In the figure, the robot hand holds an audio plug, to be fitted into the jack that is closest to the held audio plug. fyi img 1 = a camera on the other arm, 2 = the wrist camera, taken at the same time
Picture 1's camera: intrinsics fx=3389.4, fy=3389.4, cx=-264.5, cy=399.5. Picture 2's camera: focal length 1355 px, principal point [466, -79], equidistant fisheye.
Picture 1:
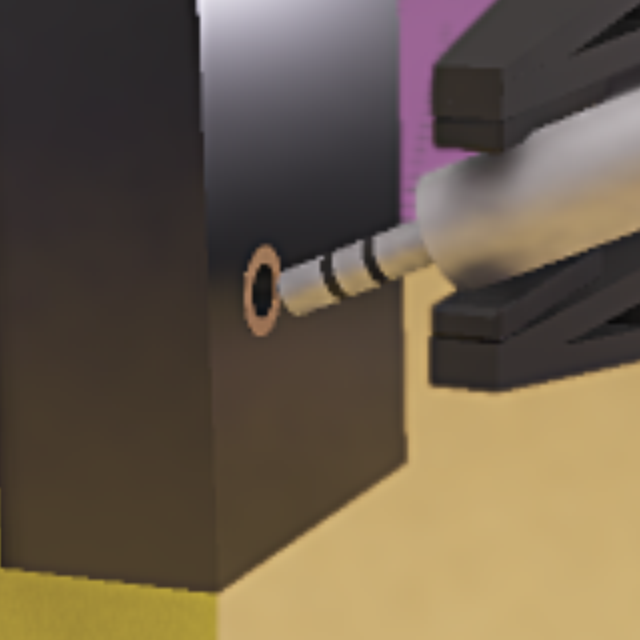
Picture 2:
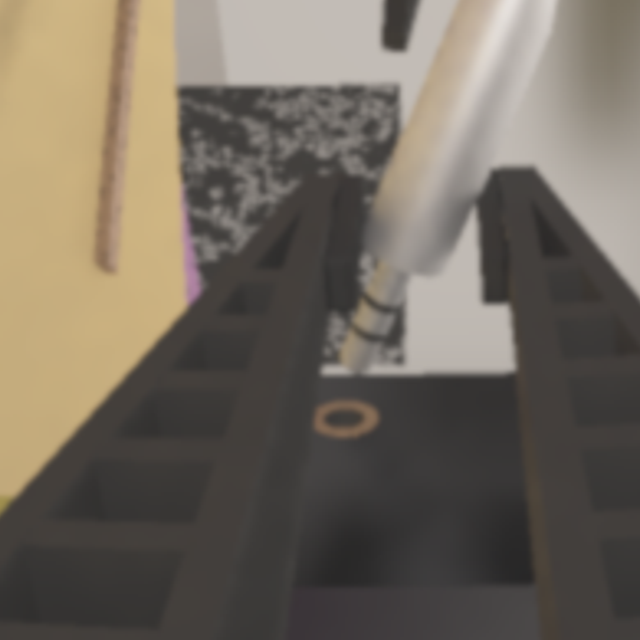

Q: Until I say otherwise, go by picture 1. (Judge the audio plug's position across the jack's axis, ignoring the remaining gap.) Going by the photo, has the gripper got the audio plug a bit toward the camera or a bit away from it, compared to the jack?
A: A bit toward the camera, 4.3 mm.

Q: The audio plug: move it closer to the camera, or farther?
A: Farther

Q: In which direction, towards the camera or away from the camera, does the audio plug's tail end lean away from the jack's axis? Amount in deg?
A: towards, 6 deg

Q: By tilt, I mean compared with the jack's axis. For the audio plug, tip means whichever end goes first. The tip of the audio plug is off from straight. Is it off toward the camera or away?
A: away

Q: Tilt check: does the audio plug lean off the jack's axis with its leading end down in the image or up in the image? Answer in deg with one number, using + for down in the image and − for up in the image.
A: 22

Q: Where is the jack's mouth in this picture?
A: [262, 291]

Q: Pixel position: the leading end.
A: [285, 295]

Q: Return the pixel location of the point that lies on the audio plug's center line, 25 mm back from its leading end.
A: [585, 180]

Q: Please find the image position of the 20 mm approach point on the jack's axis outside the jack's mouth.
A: [515, 307]

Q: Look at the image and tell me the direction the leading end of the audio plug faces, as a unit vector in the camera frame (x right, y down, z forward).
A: [-0.75, 0.31, 0.59]

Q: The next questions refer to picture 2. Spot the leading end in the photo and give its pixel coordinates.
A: [353, 366]

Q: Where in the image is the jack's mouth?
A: [344, 418]

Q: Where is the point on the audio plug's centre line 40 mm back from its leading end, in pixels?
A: [504, 14]

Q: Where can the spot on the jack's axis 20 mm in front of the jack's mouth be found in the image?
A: [334, 237]

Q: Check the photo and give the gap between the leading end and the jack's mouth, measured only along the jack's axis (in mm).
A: 3.8 mm

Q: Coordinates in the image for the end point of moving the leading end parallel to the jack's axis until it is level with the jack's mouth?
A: [354, 398]

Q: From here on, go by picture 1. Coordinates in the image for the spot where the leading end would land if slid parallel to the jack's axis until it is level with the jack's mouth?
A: [239, 292]
